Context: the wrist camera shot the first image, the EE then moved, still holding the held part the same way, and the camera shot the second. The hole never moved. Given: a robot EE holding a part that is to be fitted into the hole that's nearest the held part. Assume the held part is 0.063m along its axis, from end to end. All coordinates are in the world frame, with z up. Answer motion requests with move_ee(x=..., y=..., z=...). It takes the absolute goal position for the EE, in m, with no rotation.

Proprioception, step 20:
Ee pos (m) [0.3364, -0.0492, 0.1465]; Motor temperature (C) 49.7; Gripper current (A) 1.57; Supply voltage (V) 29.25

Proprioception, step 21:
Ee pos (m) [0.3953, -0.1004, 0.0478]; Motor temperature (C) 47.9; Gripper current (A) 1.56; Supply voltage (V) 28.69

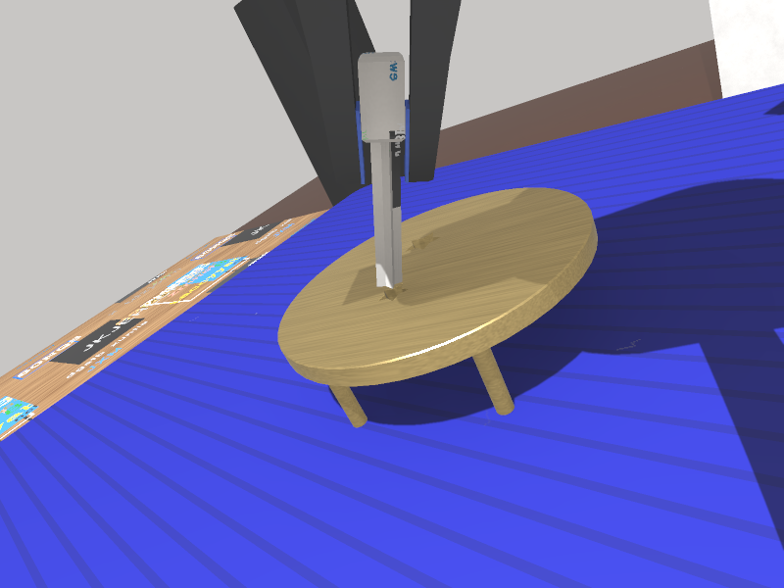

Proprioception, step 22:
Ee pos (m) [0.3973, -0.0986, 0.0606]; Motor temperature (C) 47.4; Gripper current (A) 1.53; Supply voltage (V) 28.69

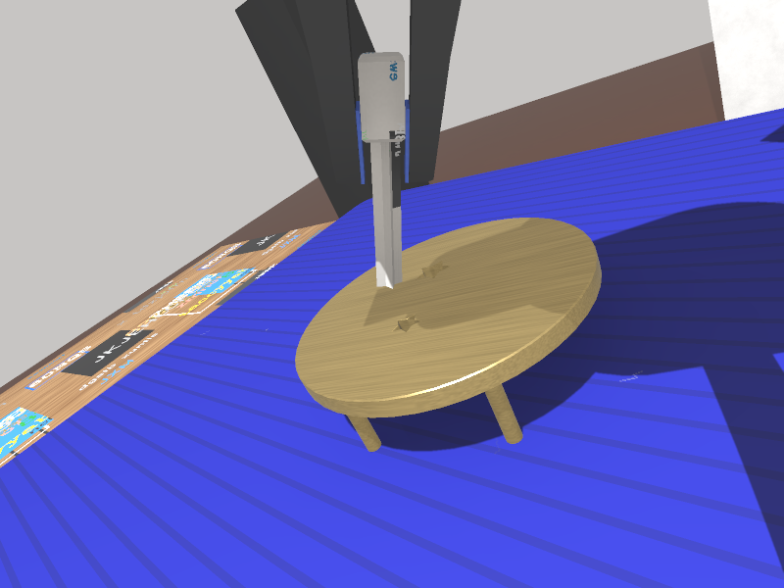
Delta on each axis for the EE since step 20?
[0.0609, -0.0494, -0.0859]
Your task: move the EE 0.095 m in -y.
move_ee(x=0.3973, y=-0.1936, z=0.0606)
